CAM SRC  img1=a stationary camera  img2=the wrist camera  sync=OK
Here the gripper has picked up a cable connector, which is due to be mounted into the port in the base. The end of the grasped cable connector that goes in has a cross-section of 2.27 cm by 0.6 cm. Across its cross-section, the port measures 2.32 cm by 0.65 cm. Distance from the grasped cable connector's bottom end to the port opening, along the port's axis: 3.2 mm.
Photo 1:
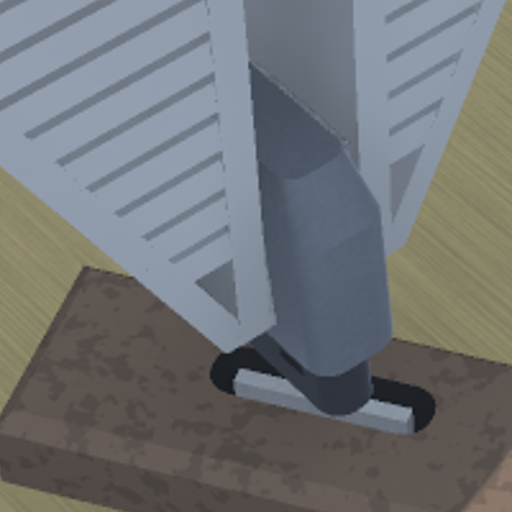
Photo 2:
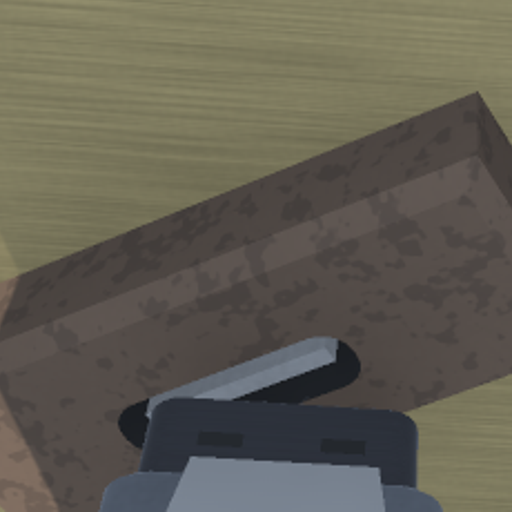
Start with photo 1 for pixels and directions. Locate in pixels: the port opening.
[322, 389]
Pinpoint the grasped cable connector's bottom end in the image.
[289, 345]
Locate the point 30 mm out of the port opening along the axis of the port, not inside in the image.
[306, 175]
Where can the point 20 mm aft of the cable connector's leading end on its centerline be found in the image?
[268, 204]
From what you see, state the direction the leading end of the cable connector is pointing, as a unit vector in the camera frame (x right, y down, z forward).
[0.01, 0.65, 0.76]
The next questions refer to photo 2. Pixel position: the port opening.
[238, 395]
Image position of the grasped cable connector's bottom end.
[285, 427]
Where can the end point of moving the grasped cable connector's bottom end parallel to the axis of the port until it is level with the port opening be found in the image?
[289, 395]
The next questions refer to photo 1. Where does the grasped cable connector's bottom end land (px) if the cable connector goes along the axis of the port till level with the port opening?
[291, 366]
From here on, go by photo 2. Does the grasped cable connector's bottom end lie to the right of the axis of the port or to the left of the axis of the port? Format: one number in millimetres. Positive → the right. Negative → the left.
4.4
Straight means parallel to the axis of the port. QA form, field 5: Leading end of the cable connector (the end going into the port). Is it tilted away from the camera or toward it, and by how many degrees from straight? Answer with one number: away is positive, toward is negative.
2°
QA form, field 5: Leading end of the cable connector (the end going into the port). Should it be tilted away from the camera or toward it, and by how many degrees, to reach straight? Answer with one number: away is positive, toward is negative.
-2°
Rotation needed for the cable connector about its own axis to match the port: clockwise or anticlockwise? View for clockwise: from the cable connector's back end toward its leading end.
anticlockwise
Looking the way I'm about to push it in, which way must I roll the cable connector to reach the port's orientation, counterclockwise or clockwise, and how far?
Counterclockwise, 33°.
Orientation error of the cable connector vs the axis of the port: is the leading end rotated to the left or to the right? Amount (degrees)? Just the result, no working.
1° left
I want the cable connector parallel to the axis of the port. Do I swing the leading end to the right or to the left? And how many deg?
1° right
